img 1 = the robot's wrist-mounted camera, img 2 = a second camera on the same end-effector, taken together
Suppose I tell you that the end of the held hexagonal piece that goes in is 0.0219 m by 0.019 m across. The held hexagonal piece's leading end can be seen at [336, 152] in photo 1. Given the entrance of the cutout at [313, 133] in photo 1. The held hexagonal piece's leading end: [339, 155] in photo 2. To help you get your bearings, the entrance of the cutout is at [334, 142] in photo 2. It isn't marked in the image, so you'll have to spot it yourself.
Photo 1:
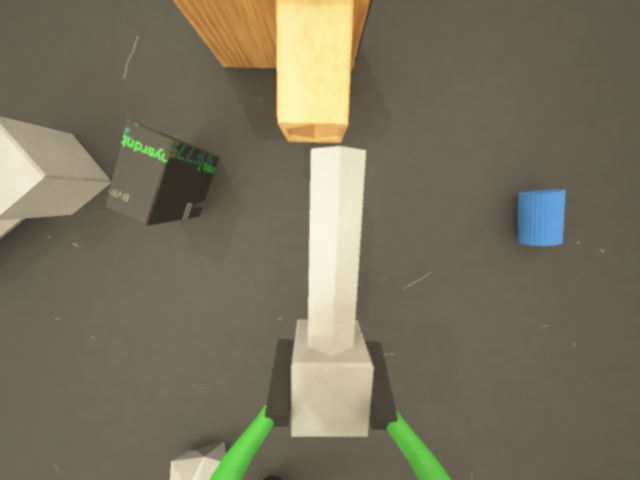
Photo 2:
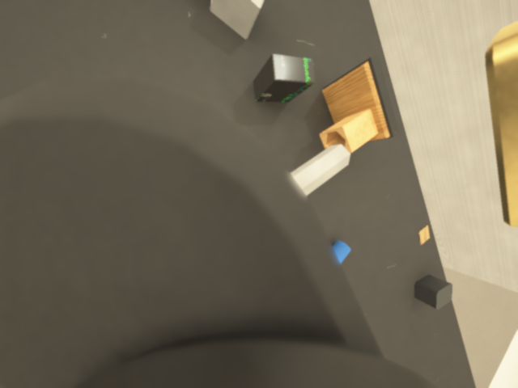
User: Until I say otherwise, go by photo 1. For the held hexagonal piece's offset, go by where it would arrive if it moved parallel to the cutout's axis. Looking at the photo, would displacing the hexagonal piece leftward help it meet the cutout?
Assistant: Yes

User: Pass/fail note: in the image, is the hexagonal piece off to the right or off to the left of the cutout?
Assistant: Off to the right

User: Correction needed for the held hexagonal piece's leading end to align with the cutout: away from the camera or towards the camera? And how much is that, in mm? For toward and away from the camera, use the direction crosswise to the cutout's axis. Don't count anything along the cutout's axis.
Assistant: 8 mm away

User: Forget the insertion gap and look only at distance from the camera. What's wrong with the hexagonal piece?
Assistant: Too close to the camera.
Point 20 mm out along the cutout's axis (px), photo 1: [312, 184]
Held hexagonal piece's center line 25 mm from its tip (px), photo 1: [334, 219]
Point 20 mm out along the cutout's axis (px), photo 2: [319, 153]
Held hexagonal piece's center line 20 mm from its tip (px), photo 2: [323, 166]
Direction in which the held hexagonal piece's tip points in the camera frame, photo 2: [0.80, -0.53, 0.28]
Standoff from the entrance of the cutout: 9 mm
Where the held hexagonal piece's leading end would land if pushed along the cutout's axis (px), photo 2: [345, 150]
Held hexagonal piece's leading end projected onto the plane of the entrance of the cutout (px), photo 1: [337, 128]
